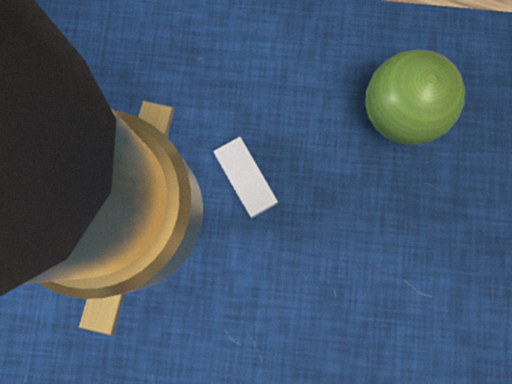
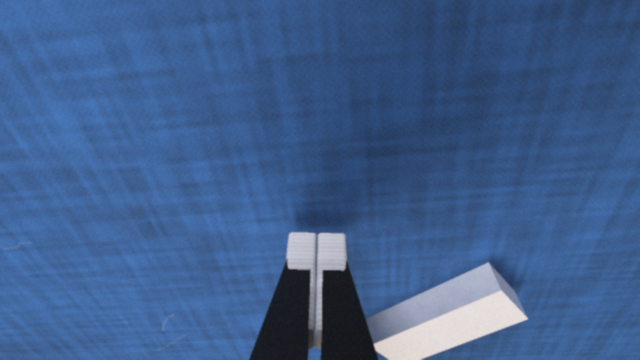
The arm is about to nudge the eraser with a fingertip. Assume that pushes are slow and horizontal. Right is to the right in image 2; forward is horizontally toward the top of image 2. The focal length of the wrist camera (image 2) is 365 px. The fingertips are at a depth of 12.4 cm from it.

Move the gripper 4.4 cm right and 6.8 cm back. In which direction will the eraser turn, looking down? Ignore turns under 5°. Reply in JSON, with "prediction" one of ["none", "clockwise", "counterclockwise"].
{"prediction": "counterclockwise"}
